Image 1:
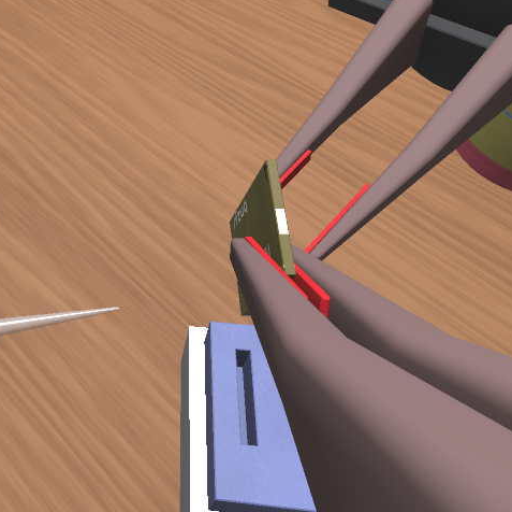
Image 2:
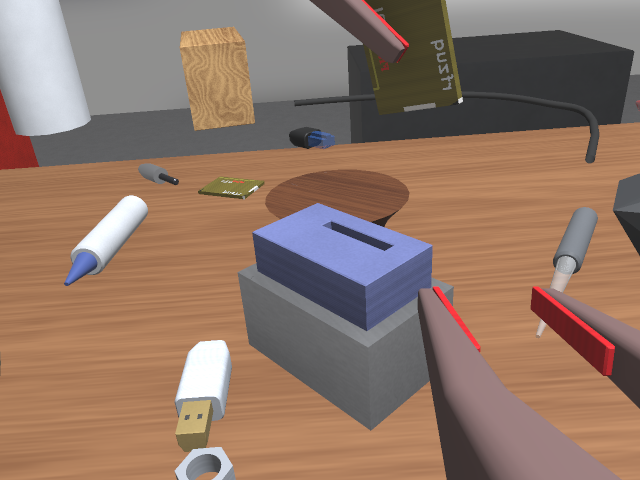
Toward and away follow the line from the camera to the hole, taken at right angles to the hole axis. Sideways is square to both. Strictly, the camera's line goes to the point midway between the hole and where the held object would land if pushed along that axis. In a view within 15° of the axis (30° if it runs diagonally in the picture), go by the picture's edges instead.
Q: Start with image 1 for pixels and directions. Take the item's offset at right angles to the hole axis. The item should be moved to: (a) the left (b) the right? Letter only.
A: b
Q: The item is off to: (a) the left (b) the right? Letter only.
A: a
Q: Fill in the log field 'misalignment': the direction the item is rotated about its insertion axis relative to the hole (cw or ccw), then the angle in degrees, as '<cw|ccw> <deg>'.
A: ccw 6
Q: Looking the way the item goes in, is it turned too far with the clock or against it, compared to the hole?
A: Against it
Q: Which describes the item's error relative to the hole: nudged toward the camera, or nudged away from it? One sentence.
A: It's nudged away from the camera.
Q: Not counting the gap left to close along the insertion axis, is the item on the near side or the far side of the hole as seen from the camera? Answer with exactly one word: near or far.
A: far
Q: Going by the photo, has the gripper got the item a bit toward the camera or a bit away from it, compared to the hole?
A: A bit away from the camera, 12.4 mm.
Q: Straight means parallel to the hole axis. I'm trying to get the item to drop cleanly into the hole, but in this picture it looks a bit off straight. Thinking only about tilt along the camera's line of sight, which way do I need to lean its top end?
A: Away from the camera
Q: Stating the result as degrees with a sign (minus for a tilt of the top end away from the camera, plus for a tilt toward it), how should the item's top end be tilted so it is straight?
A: -10°
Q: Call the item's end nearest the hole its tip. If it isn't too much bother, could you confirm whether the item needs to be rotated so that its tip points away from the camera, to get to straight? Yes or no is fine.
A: No
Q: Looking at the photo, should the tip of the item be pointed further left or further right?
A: It should be pointed further right.
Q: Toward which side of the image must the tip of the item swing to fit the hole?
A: Right
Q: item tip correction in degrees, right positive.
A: 8
